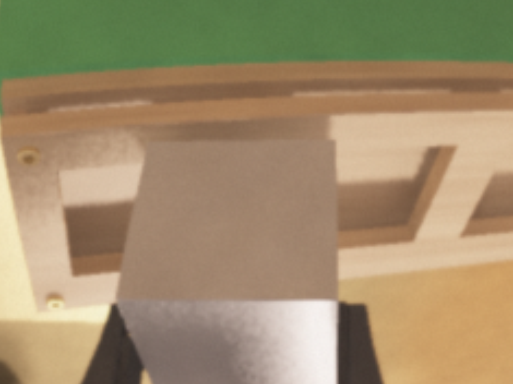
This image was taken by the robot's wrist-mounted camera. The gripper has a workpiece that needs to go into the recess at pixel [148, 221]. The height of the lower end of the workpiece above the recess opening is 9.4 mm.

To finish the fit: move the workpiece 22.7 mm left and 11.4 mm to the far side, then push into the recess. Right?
Not yet. Swing the workpiece's back end 15° right and 4° to the far side, pivoting on its leading end. Turn it 11° clockwise, as seen from its back end. Then make that move, and guide it straight in.

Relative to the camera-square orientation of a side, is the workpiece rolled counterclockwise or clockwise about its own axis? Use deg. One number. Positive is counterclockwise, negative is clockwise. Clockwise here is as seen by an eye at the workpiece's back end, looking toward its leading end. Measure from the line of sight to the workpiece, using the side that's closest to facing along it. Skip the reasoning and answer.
8
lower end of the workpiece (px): [248, 202]
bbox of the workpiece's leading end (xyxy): [148, 138, 336, 255]
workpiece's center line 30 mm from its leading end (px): [238, 321]
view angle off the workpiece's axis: 49°
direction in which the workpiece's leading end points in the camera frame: [0.00, -0.80, 0.59]
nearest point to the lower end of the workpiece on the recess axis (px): [153, 253]
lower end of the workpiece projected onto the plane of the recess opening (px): [240, 170]
